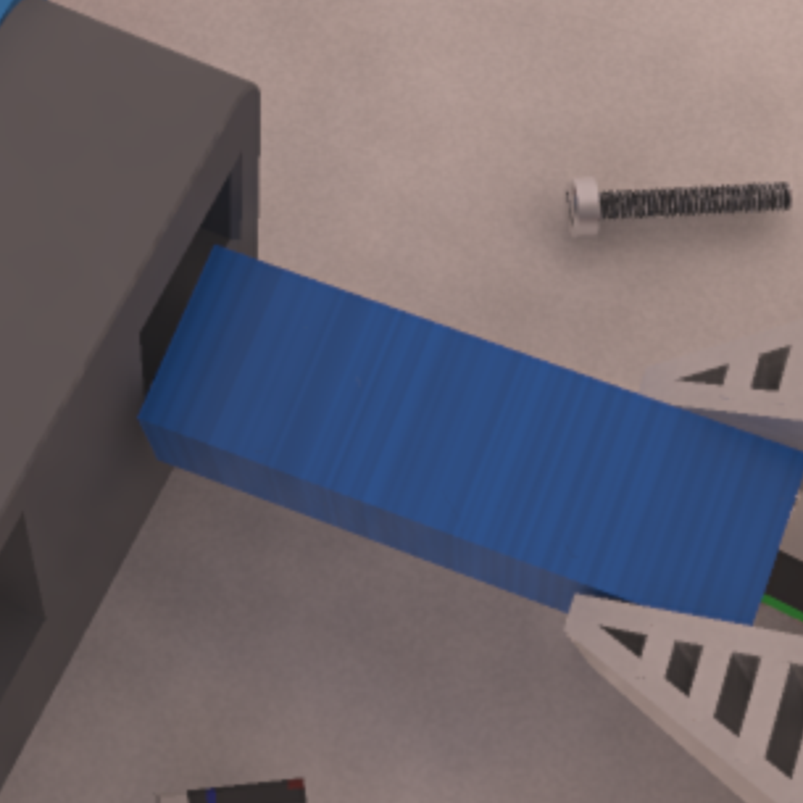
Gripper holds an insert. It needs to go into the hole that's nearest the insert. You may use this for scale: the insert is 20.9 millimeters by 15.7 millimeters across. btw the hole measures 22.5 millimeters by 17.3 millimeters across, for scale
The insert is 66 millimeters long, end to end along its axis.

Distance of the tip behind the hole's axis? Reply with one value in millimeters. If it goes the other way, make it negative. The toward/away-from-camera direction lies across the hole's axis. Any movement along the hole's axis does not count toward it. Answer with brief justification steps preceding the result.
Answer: Tip at [185, 353], hole at [193, 284]
Gap along the axis ≈ 1.6 mm
Pushed straight in, it lands at [172, 348]
Its miss has a component of 5.9 px away from the viewer
Scale that way ≈ 2.04 px/mm
Offset = 5.9 / 2.04 = 2.9 mm
=> 2.9

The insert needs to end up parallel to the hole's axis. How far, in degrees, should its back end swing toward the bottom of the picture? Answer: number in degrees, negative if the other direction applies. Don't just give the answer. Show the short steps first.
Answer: Tip at [185, 353]
50 mm back along its center line: [620, 512]
If it were straight, that would be at [611, 536]
The difference has a component of 25.6 px toward the top of the picture
At about 9.51 px/mm, that's 25.6 / 9.51 = 2.7 mm
Its back end leans asin(2.7 / 50) = 3° that way, so its tip points toward the bottom of the picture
=> 3

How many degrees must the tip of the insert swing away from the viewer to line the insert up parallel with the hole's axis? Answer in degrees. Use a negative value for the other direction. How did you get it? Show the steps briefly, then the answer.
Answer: If it were straight, the insert would be seen about 78° from end-on
It's seen about 76° from end-on
Its back end leans 78 - 76 = 2° toward the viewer, so its tip points away from the viewer
=> -2

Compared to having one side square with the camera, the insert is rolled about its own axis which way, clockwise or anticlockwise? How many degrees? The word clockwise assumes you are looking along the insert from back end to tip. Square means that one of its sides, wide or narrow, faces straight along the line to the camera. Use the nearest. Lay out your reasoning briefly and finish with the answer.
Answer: Across its tip, its midline runs from [147, 439] to [222, 270]
Square to the camera, that would run from [152, 443] to [218, 264]
So it's rolled about 15° clockwise
=> clockwise, 15 deg

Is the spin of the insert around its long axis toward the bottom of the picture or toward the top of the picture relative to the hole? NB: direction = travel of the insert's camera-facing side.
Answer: down
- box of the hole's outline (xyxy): [143, 162, 238, 403]
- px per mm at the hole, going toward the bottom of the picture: 9.2
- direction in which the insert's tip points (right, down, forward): [-0.92, -0.33, 0.20]
